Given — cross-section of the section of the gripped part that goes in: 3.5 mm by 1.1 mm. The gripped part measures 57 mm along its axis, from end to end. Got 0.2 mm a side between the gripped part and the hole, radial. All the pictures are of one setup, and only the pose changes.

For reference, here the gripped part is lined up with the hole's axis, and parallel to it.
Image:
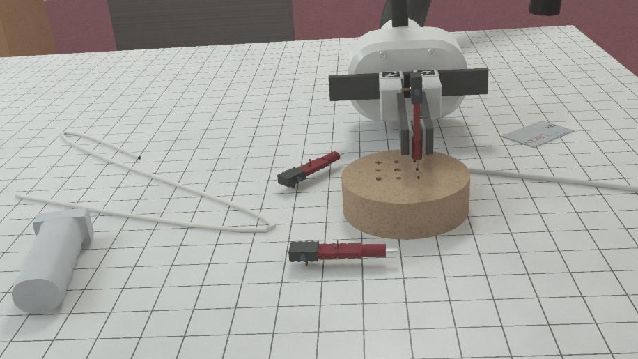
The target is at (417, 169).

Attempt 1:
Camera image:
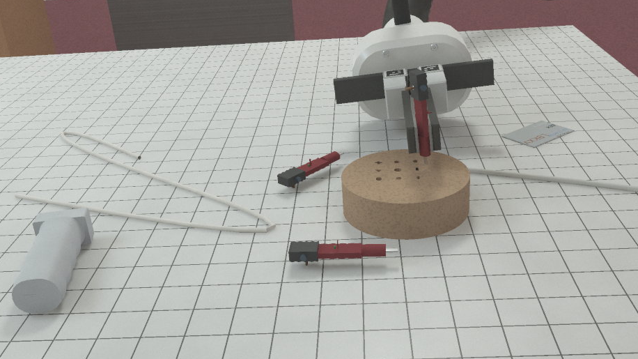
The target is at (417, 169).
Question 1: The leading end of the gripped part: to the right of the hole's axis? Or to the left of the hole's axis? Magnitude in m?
Right, 0.0053 m
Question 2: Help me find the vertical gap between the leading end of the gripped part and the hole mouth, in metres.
0.0031 m
